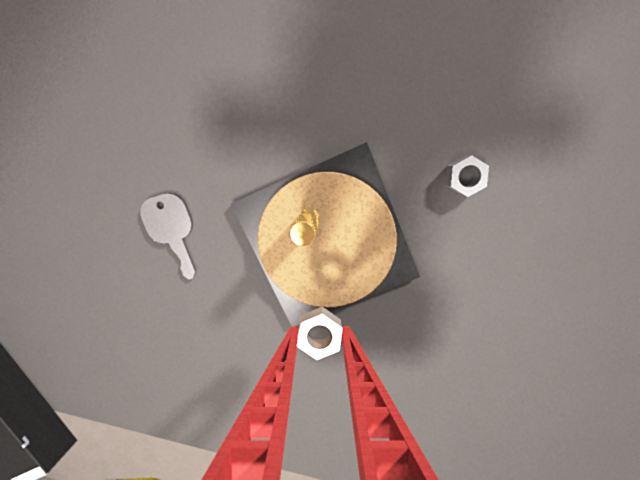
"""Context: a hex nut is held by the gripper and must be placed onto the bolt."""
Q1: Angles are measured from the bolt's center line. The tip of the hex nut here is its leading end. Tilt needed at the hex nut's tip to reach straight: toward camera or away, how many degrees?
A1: Toward, 4.5°
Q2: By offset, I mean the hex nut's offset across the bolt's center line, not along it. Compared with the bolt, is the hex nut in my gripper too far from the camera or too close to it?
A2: It's too far from the camera.
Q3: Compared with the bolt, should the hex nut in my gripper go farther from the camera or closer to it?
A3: It should go closer to the camera.
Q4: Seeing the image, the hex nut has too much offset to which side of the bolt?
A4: The right
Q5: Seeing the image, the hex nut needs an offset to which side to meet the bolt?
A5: The left
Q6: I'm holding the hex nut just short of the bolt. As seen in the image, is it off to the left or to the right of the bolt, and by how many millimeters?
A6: To the right, 13.2 mm
